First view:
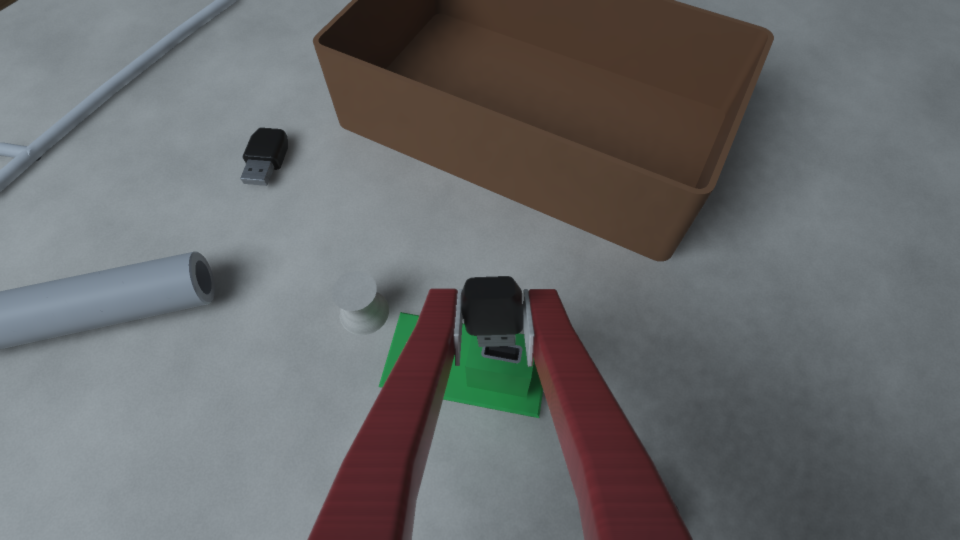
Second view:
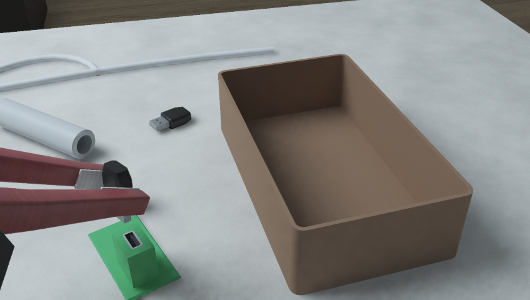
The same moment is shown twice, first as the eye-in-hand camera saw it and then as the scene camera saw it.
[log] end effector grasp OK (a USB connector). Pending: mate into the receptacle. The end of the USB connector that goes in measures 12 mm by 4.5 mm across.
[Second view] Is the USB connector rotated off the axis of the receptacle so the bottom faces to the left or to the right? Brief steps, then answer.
Bottom at (122, 217)
30 mm back along its center line: (115, 169)
If it were straight, that would be at (113, 173)
The difference has a component of 3.6 px to the right
At about 2.03 px/mm, that's 3.6 / 2.03 = 1.8 mm
Its top leans asin(1.8 / 30) = 3° that way, so its bottom points to the left
=> Left
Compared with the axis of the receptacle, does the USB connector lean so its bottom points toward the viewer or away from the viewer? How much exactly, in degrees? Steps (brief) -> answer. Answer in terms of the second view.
If it were straight, the USB connector would be seen about 49° from end-on
It's seen about 57° from end-on
Its top leans 57 - 49 = 8° away from the viewer, so its bottom points toward the viewer
=> 8° toward
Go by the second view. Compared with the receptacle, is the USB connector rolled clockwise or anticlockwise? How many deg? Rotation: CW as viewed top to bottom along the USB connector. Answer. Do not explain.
11° anticlockwise
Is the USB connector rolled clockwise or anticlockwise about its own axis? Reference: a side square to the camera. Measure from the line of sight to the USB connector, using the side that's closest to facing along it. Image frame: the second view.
Anticlockwise
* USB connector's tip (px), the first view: (497, 340)
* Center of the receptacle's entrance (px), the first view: (501, 351)
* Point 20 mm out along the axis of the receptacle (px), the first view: (503, 329)
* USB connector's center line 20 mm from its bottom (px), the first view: (492, 309)
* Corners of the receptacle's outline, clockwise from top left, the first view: (486, 342), (519, 348), (517, 360), (483, 354)
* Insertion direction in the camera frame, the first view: [0.00, 0.48, 0.87]
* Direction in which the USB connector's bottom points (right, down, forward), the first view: [0.09, 0.57, 0.81]
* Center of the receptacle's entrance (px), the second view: (132, 239)
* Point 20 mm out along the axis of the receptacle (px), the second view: (127, 212)
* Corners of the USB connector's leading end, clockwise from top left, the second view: (112, 214), (119, 211), (131, 220), (124, 223)
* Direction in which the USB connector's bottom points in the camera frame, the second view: [-0.01, 0.89, 0.46]
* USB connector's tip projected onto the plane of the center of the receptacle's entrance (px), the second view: (126, 239)
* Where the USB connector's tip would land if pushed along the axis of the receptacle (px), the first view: (495, 357)
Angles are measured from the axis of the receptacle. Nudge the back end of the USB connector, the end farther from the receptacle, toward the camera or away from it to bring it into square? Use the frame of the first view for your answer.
Toward the camera
